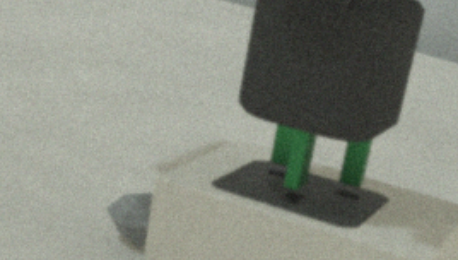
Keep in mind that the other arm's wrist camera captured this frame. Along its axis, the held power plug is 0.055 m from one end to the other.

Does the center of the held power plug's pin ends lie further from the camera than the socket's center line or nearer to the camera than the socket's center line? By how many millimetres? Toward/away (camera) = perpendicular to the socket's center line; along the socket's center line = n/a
0 mm

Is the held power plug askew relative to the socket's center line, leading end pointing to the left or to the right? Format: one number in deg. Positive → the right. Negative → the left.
0

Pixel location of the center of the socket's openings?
(301, 191)

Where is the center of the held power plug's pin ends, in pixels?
(304, 180)

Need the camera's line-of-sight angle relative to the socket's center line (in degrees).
72

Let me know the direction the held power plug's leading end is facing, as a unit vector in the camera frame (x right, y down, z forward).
[-0.16, 0.93, 0.33]

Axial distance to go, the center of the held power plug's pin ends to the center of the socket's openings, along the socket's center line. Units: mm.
3 mm

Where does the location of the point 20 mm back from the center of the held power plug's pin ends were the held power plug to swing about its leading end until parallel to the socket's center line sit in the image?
(318, 114)

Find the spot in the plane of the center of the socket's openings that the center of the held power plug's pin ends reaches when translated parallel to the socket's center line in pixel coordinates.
(302, 191)
